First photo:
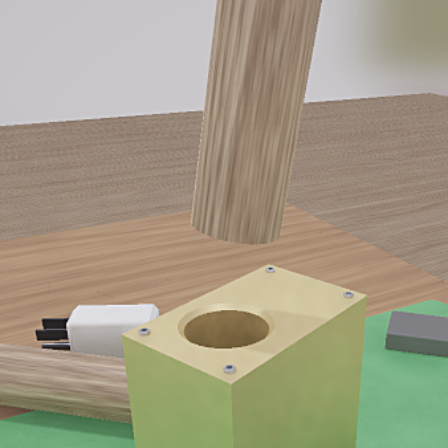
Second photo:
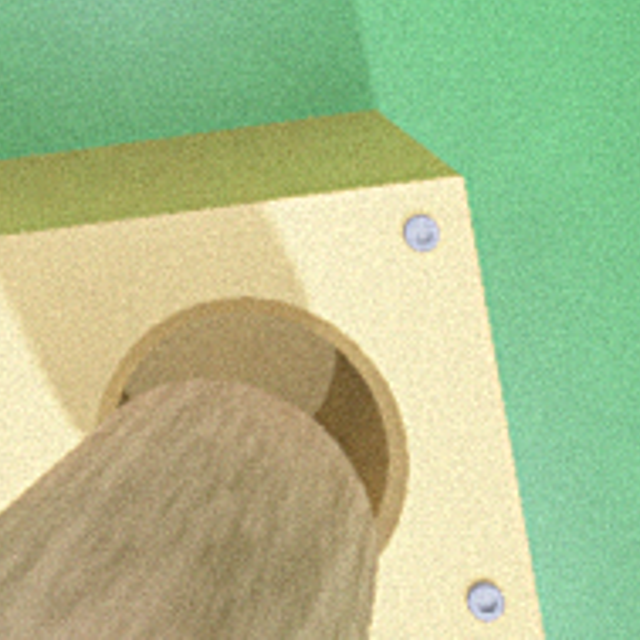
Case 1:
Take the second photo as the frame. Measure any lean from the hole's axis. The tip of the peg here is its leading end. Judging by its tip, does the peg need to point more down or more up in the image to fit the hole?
up
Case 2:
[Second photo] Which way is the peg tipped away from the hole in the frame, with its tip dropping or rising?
dropping
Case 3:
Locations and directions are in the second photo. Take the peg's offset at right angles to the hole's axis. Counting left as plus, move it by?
-5 mm
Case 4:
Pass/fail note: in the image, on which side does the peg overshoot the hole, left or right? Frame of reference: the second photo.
Left
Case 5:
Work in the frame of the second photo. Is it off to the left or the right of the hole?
left
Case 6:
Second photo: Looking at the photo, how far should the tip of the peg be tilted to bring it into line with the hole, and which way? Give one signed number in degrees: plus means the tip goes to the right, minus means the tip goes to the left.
-8°
